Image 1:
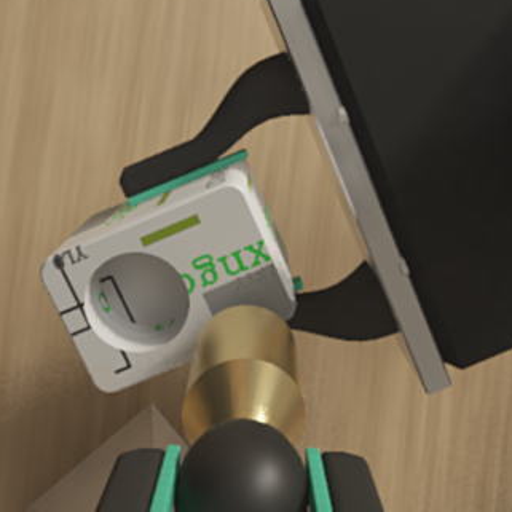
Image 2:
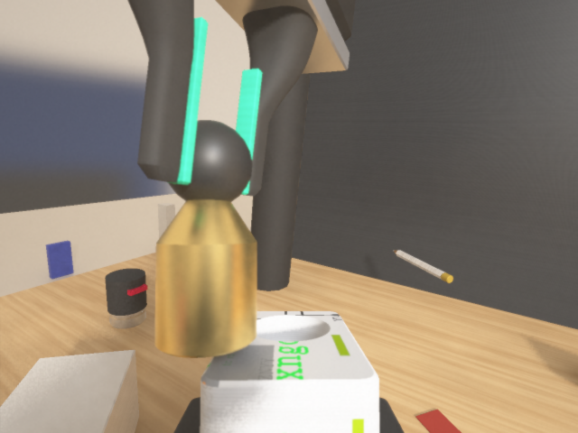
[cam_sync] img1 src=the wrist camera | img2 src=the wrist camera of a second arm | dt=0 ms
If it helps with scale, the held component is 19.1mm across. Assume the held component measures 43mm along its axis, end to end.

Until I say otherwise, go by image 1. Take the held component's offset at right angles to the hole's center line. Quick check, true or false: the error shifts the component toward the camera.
False
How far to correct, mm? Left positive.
22.1 mm
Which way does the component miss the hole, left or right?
right
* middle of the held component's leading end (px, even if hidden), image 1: [246, 352]
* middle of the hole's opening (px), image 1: [137, 302]
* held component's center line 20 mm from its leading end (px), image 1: [243, 421]
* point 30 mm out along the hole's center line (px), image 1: [90, 398]
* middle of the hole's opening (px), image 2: [289, 326]
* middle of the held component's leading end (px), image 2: [207, 338]
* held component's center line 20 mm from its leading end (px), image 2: [208, 236]
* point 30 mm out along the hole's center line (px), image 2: [289, 204]
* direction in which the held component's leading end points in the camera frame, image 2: [0.00, 1.00, -0.03]
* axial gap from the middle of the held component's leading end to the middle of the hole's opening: 2.6 mm
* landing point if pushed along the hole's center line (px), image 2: [207, 352]
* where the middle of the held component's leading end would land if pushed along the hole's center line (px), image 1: [246, 345]
